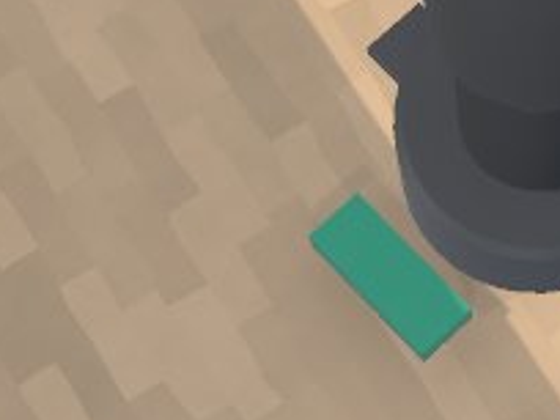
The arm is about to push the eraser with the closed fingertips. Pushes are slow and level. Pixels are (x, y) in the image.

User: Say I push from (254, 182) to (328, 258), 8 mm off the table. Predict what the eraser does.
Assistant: It slides, and turns counterclockwise by about 10° (seen from above).
